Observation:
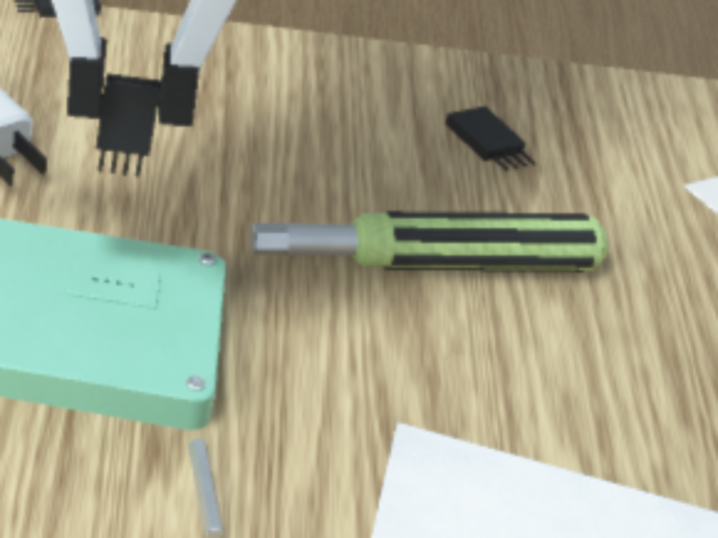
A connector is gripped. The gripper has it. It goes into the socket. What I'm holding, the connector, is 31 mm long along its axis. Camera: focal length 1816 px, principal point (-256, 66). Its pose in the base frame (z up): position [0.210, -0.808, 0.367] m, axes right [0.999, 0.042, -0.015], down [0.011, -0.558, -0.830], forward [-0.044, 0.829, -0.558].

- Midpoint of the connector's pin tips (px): (118, 173)
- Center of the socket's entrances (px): (113, 281)
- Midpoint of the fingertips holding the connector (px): (129, 109)
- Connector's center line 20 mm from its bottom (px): (128, 114)
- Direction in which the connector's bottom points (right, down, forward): [-0.02, 0.85, 0.52]
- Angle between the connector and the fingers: 6°
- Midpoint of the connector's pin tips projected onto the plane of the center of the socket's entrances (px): (105, 276)

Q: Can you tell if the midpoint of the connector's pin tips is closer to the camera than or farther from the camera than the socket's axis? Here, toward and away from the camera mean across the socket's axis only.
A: Farther

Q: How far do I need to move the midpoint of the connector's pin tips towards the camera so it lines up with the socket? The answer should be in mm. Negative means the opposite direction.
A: 1.8

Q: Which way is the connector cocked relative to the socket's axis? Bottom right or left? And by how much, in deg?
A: 2° left

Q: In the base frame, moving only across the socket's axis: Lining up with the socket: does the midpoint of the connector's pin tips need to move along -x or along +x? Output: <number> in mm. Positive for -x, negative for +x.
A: -2.1

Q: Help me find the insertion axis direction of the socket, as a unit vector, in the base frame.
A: [0.00, 0.00, -1.00]

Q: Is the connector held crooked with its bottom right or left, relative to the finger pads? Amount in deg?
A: 3° left

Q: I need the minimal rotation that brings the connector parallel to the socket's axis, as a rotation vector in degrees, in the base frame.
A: [3, -2, 0]

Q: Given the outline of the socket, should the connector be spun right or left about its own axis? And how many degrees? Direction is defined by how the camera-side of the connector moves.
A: 3° left

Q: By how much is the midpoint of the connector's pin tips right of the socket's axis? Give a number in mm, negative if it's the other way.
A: -2.5
